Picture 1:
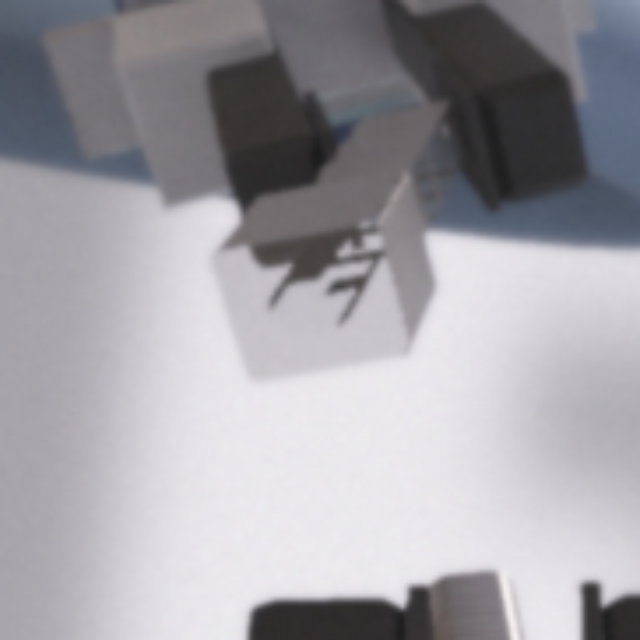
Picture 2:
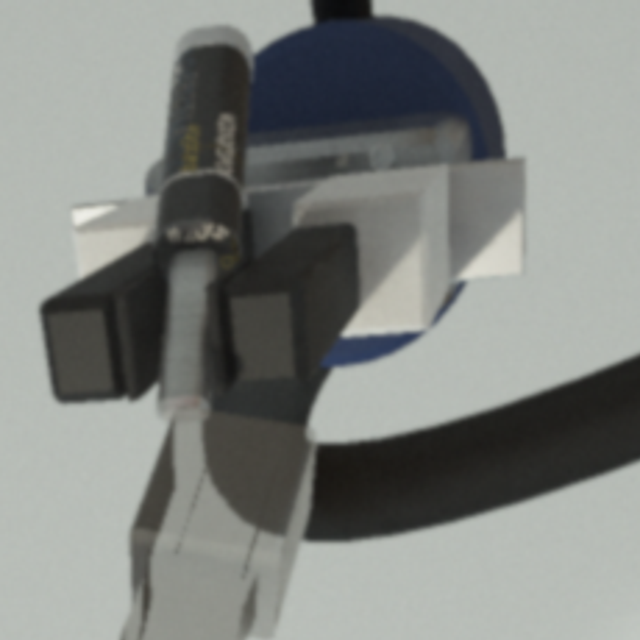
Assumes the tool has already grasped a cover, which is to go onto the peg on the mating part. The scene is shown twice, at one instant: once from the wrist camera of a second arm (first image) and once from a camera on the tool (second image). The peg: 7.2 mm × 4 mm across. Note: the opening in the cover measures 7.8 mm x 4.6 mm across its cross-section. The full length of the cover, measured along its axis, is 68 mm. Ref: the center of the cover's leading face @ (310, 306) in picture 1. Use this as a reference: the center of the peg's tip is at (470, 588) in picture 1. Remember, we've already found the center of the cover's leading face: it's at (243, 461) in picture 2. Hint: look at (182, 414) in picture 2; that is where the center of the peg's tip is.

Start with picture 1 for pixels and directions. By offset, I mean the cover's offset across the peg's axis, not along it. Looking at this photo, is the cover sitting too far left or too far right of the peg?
It's sitting too far left.

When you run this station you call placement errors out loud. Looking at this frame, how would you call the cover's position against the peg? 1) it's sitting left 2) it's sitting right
1

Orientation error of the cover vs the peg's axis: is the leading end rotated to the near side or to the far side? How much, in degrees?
1° to the far side

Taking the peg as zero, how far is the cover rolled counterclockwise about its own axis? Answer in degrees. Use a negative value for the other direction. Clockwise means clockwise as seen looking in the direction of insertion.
-9

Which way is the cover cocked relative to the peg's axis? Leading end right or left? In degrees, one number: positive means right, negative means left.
-11

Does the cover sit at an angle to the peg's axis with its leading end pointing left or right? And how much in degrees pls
11° left

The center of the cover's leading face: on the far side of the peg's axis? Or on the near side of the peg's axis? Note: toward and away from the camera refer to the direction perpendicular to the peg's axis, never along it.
Near side

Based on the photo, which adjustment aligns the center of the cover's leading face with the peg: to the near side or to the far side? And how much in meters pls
0.015 m to the far side

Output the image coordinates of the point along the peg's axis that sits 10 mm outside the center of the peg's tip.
(462, 539)

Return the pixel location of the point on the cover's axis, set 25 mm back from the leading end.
(356, 231)

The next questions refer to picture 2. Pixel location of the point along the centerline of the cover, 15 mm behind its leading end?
(213, 555)

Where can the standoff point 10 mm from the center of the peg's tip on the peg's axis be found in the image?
(178, 465)

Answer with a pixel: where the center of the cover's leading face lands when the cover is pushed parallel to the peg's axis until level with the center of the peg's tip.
(252, 299)

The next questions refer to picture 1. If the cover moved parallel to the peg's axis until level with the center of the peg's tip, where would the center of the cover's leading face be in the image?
(308, 422)

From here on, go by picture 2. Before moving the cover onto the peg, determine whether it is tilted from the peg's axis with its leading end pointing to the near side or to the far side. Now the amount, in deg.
2° to the near side
